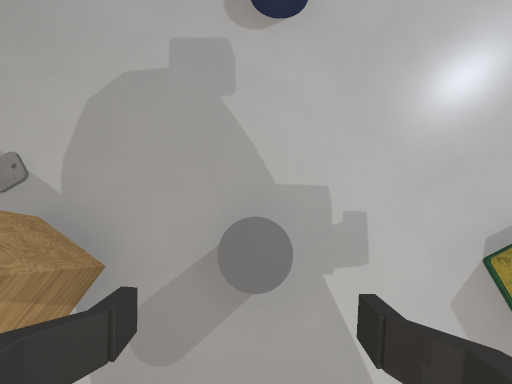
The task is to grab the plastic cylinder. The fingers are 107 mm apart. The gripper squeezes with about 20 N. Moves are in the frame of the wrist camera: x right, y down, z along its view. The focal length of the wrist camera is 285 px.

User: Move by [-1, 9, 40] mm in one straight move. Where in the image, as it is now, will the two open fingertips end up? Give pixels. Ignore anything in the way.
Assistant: [163, 296] and [333, 301]

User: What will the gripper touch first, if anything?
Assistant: Nothing

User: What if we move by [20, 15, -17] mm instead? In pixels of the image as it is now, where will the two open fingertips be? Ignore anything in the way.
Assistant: [168, 362] and [418, 368]

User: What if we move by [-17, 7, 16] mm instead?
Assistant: [119, 310] and [316, 315]
